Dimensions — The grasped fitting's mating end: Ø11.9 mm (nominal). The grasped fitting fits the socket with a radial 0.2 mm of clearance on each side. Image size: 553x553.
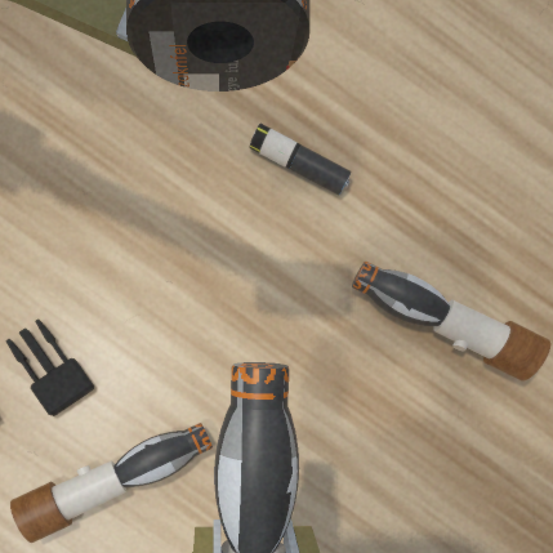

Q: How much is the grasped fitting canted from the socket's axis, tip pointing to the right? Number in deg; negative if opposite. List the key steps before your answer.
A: Tip at (260,365)
30 mm back along its center line: (255,504)
If it were straight, that would be at (259,511)
The difference has a component of 3.4 px to the left
At about 4.72 px/mm, that's 3.4 / 4.72 = 0.7 mm
Its tail end leans asin(0.7 / 30) = 1° that way, so its tip points to the right
Final answer: 1
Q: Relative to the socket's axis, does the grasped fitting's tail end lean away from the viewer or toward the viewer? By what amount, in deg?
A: Away, 11°
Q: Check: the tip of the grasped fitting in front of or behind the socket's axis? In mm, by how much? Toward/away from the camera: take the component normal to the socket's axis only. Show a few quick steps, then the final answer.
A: Tip at (260,365), socket at (220,43)
Gap along the axis ≈ 57.7 mm
Pushed straight in, it lands at (262,71)
Its miss has a component of 29.1 px away from the viewer
Scale that way ≈ 3.16 px/mm
Offset = 29.1 / 3.16 = 9.2 mm
Final answer: Behind, 9.2 mm
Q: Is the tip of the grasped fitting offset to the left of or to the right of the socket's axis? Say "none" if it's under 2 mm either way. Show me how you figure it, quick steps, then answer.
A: Tip at (260,365), socket at (220,43)
Gap along the axis ≈ 57.7 mm
Pushed straight in, it lands at (262,71)
Its miss has a component of 42.6 px to the right
Scale that way ≈ 5.25 px/mm
Offset = 42.6 / 5.25 = 8.1 mm
Final answer: Right
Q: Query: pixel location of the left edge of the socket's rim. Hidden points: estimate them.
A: (187,44)
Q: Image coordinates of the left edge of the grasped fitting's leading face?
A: (232,364)
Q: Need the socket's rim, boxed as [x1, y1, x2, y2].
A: [187, 21, 253, 63]
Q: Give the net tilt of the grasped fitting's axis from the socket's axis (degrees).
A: 11°
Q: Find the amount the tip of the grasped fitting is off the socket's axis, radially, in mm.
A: 12.3 mm
